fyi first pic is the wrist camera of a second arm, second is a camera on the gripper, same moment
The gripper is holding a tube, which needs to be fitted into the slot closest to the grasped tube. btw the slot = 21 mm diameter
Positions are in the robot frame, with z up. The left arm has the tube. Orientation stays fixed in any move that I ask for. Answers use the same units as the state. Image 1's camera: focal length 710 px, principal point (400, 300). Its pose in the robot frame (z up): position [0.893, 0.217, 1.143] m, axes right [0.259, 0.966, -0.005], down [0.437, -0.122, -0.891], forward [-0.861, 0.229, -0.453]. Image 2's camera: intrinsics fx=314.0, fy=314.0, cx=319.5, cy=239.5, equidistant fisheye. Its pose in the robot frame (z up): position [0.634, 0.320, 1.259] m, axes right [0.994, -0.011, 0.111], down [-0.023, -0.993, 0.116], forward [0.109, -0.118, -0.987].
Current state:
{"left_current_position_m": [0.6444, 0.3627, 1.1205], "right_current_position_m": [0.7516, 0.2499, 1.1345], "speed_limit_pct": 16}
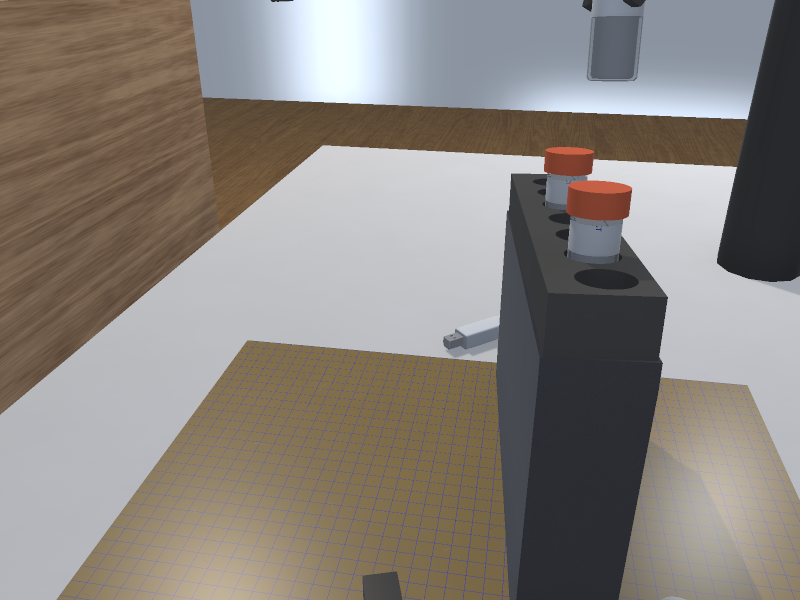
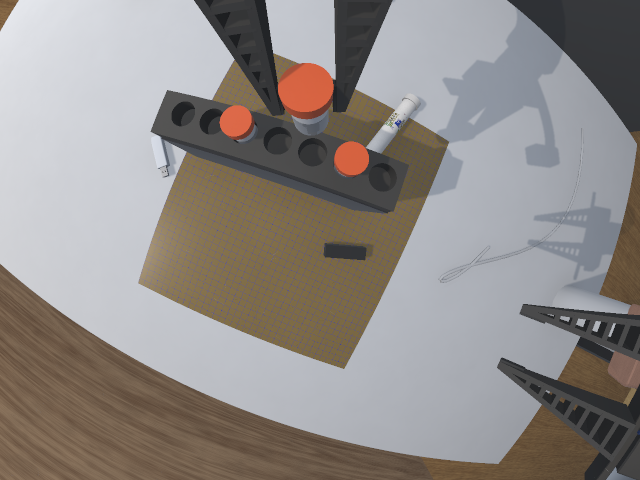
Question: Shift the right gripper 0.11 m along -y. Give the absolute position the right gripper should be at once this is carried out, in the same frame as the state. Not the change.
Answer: [0.7516, 0.1399, 1.1345]
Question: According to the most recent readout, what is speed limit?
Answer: 16%
